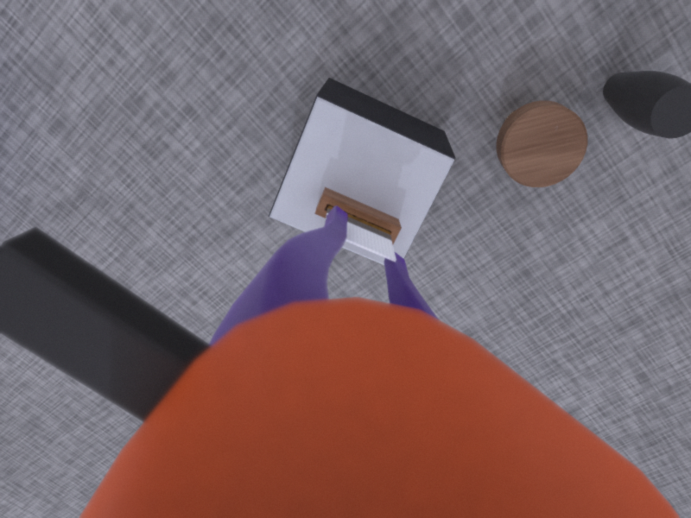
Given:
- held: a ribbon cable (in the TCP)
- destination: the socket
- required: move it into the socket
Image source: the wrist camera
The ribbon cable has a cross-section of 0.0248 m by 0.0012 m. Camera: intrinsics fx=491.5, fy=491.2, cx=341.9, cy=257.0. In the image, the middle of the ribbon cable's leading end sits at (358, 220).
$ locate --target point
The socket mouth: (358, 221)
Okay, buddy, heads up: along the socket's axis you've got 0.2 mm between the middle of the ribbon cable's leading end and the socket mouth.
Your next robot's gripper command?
It's lined up and straight, so guide it straight in.
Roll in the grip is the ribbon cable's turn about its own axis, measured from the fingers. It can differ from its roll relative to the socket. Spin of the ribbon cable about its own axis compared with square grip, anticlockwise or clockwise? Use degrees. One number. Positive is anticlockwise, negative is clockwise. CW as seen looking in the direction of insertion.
15
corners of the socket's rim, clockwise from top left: (327, 204), (391, 232), (388, 237), (324, 210)
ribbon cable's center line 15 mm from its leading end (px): (359, 232)
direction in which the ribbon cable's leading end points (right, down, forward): [0.02, -0.35, 0.94]
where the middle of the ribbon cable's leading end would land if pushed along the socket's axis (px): (358, 220)
